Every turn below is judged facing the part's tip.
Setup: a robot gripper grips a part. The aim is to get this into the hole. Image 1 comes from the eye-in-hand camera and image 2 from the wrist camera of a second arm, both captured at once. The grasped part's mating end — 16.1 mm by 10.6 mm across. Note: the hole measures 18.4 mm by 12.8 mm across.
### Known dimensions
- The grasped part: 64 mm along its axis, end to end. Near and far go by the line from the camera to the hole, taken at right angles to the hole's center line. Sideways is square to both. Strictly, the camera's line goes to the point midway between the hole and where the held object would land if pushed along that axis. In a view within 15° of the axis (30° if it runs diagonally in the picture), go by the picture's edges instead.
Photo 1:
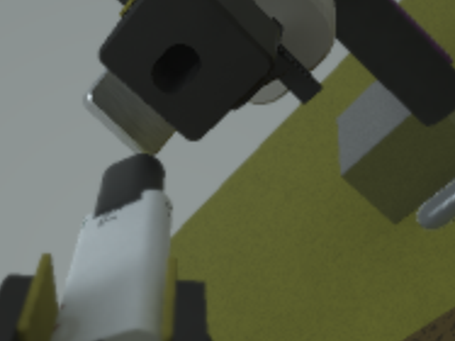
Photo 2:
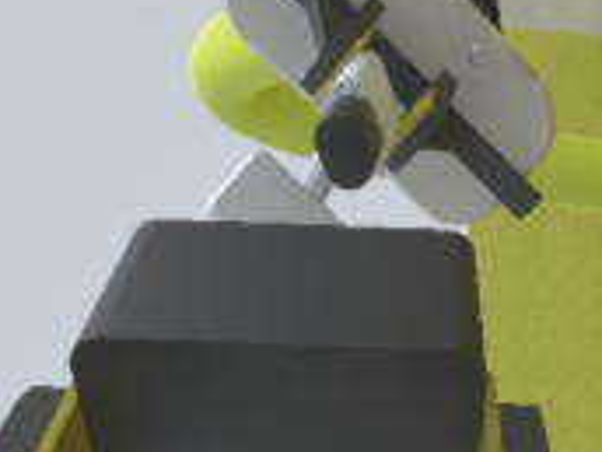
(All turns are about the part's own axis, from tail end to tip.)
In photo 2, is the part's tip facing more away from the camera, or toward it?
Toward

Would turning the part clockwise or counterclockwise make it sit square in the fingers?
Counterclockwise

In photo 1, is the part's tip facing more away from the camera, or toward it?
Away
